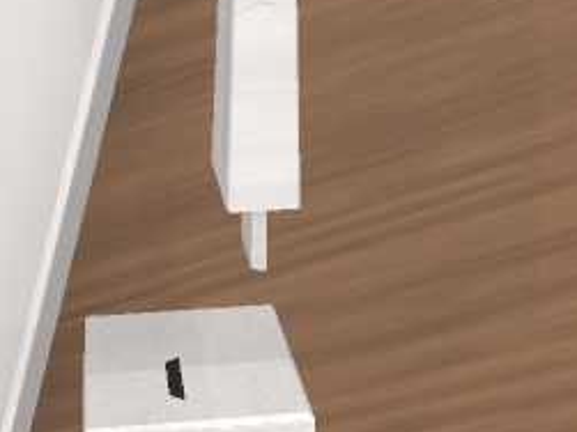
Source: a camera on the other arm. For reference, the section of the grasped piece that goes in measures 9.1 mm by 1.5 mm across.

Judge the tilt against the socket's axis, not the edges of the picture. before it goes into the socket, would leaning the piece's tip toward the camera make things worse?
no
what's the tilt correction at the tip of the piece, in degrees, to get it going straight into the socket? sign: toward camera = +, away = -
+3°
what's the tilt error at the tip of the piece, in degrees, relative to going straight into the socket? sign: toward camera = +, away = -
-3°
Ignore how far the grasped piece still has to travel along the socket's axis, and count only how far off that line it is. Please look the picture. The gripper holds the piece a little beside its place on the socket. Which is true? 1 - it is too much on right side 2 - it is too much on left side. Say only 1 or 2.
1
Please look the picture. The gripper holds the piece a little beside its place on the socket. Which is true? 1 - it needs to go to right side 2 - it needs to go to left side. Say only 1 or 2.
2
